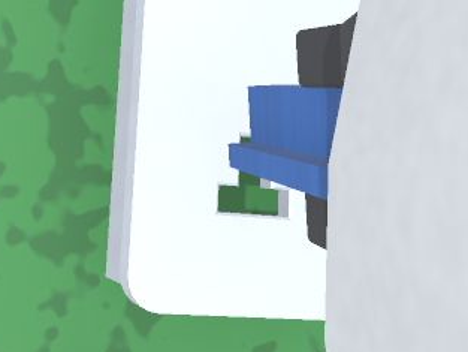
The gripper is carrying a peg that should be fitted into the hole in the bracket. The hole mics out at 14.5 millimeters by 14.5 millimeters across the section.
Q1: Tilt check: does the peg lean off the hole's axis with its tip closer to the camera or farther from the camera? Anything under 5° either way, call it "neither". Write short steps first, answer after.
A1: Tip at (265, 124)
20 mm back along its center line: (315, 132)
If it were straight, that would be at (334, 119)
The difference has a component of 18.2 px closer to the camera
At about 6.11 px/mm, that's 18.2 / 6.11 = 3.0 mm
Its back end leans asin(3.0 / 20) = 9° that way, so its tip points farther from the camera
=> Farther

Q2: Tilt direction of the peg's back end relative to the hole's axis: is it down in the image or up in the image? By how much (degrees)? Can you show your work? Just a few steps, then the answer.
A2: Tip at (265, 124)
20 mm back along its center line: (315, 132)
If it were straight, that would be at (334, 119)
The difference has a component of 12.6 px down in the image
At about 6.92 px/mm, that's 12.6 / 6.92 = 1.8 mm
Its back end leans asin(1.8 / 20) = 5° that way, so its tip points up in the image
=> 5° down

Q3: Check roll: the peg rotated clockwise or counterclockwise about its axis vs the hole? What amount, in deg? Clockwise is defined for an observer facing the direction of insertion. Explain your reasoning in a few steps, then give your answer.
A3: Across its tip, its midline runs from (263, 85) to (268, 164)
Matched to the hole, that would run from (269, 85) to (262, 164)
So it's rolled about 8° counterclockwise
=> 8° counterclockwise

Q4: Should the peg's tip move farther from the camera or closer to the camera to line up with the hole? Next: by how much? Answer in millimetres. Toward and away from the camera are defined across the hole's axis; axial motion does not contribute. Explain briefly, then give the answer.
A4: Tip at (265, 124), hole at (256, 175)
Gap along the axis ≈ 14.1 mm
Pushed straight in, it lands at (228, 127)
Its miss has a component of 26.0 px closer to the camera
Scale that way ≈ 4.87 px/mm
Offset = 26.0 / 4.87 = 5.3 mm
=> 5.3 mm farther

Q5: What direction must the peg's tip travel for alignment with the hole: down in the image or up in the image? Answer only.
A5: Down

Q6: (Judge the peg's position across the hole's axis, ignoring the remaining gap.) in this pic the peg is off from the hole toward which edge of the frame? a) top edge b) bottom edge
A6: a

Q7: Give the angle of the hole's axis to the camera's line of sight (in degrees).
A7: 28

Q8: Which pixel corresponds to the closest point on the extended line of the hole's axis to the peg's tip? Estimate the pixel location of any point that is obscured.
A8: (296, 177)
